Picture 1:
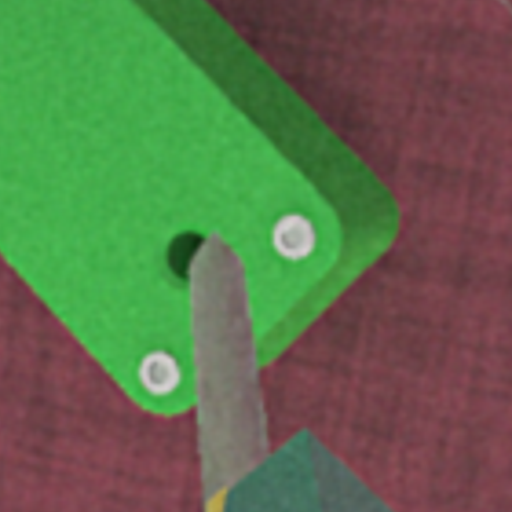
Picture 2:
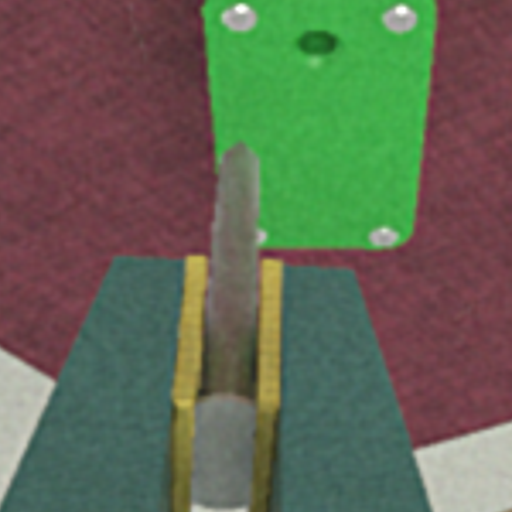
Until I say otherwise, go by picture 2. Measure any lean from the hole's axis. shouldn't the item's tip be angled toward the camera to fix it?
yes

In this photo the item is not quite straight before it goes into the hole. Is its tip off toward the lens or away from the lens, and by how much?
Away from the lens, 29°

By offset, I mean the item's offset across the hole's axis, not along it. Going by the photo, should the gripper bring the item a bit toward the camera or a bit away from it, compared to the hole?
A bit away from the camera, 4.3 mm.

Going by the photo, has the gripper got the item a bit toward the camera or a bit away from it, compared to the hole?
A bit toward the camera, 4.3 mm.

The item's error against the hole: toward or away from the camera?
Toward

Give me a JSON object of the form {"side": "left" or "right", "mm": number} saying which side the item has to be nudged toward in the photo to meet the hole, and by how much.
{"side": "right", "mm": 11.0}

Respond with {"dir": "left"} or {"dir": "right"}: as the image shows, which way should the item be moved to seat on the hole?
{"dir": "right"}
